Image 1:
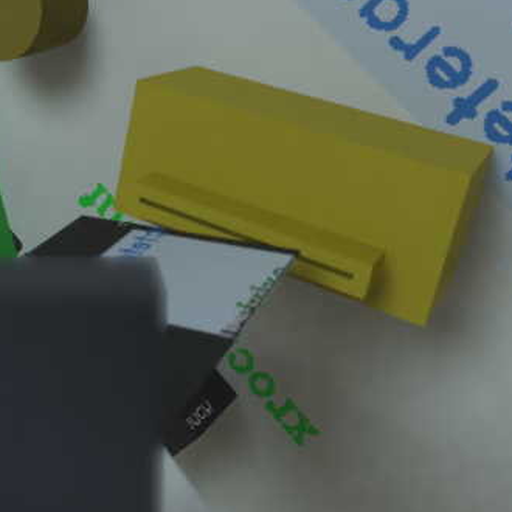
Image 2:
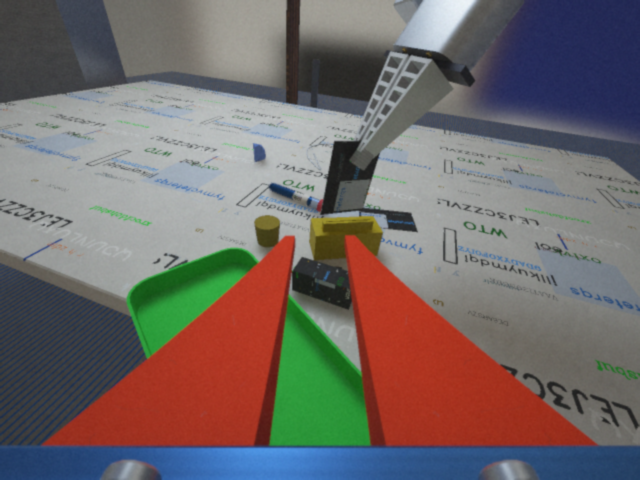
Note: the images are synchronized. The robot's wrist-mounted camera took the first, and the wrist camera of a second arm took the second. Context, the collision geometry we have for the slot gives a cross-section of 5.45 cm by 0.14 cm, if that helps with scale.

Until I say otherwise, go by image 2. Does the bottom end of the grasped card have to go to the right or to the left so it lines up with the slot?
Right
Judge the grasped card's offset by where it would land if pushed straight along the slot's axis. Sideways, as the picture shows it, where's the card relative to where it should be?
Too far left
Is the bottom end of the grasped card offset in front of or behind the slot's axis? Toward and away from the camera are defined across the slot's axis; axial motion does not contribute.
In front
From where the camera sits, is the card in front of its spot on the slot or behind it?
in front
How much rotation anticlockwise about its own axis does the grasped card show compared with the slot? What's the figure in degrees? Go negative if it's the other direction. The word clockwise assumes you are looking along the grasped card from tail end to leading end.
10.5
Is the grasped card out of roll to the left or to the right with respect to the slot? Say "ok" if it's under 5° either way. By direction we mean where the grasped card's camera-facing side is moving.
Right
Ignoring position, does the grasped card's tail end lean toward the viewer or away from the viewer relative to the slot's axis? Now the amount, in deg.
Toward, 3.8°
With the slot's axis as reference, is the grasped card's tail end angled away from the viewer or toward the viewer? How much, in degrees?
Toward, 3.8°
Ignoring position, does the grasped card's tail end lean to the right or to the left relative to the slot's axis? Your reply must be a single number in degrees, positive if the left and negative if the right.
-4.9
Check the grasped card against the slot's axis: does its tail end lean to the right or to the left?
Right
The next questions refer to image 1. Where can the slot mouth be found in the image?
[239, 236]
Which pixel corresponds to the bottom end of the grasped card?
[184, 232]
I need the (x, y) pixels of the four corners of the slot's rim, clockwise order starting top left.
[143, 198], [349, 273], [348, 278], [142, 203]
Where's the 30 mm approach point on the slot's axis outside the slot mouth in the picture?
[186, 272]
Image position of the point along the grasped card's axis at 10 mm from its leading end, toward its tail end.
[167, 248]
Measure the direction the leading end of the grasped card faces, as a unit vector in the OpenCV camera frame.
[0.50, -0.27, 0.82]
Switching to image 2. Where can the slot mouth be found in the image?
[348, 220]
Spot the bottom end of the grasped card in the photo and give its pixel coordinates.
[341, 212]
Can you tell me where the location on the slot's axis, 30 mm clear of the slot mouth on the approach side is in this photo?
[352, 198]
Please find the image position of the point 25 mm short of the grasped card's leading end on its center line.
[346, 194]
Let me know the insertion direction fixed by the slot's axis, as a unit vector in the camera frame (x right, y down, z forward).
[-0.08, 0.79, 0.61]
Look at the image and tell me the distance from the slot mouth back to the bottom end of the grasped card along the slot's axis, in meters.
0.011 m
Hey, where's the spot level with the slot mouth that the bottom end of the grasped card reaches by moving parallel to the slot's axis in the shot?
[340, 220]
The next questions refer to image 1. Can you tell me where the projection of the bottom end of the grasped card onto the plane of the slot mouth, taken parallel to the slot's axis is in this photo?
[204, 221]
